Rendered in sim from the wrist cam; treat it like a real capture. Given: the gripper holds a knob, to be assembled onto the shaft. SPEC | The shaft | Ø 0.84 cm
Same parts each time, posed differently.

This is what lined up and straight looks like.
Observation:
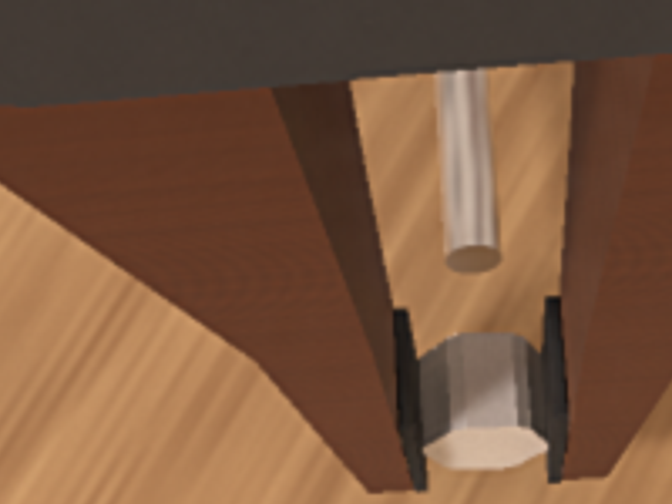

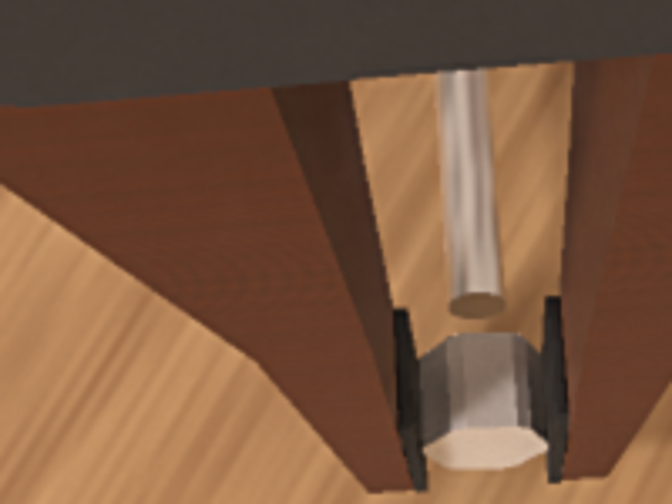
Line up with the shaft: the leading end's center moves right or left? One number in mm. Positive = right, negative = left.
0.0
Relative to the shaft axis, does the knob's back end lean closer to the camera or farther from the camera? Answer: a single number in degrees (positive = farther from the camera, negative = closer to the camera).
0
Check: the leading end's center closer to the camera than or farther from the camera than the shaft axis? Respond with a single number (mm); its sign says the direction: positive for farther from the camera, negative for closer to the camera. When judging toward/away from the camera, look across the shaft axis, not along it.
0.0
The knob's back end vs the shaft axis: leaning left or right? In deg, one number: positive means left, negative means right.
0

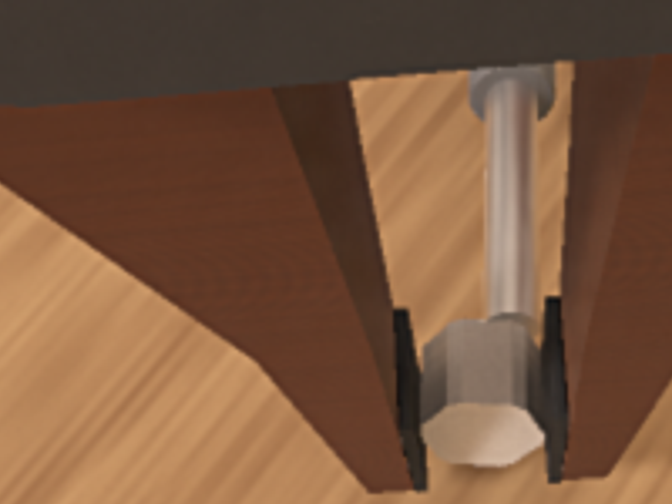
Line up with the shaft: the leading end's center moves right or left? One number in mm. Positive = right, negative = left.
4.0
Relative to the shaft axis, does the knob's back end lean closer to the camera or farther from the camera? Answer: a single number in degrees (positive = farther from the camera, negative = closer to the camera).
0
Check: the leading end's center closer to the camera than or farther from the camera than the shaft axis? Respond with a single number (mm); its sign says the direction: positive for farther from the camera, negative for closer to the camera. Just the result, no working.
-0.5
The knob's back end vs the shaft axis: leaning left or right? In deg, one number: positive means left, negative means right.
0

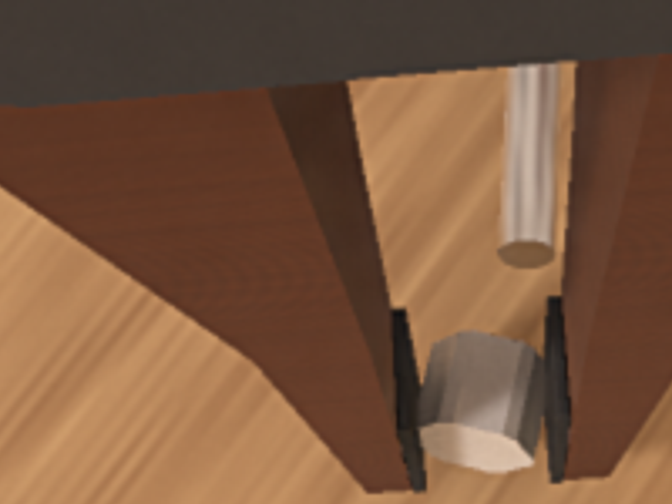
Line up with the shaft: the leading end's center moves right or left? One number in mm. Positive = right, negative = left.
4.3
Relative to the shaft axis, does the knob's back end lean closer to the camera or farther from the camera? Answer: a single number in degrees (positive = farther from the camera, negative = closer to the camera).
0
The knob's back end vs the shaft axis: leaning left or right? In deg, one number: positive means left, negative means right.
9

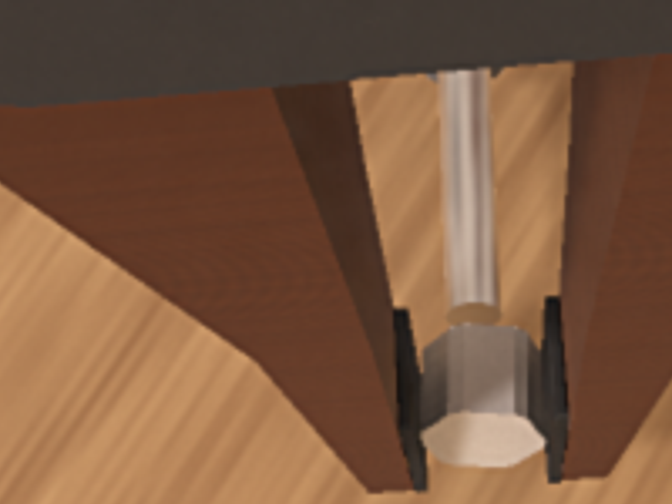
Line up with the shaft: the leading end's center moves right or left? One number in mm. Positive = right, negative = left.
-1.2
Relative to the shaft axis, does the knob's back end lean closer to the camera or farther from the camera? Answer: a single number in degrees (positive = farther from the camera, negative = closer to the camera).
-4
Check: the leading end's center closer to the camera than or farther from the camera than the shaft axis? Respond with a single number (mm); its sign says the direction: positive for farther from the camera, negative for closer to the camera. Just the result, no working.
-3.7
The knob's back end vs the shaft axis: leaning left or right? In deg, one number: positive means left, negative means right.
3
